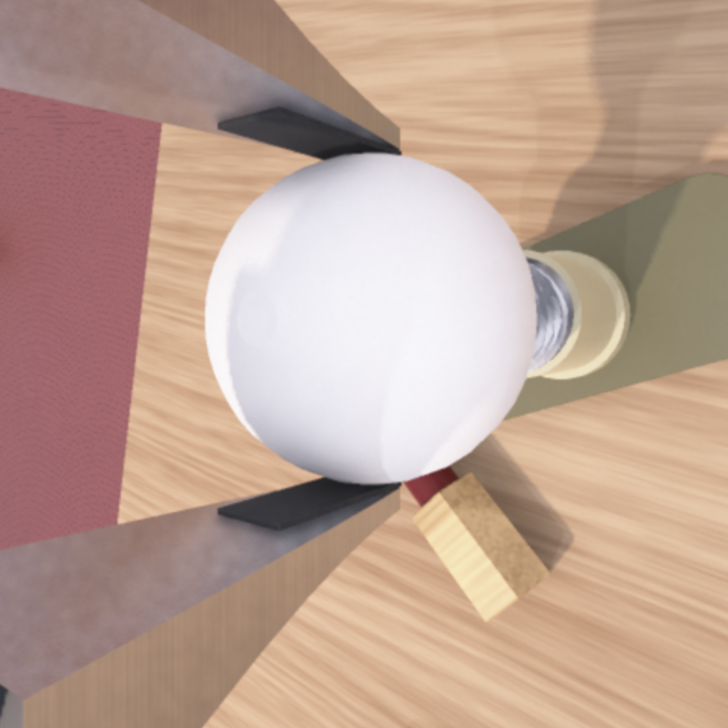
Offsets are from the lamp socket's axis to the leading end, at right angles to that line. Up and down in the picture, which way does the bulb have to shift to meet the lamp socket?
Up
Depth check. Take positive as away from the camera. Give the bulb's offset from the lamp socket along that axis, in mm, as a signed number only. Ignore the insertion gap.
-2.4
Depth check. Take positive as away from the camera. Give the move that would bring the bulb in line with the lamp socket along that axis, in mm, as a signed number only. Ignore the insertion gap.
+2.4
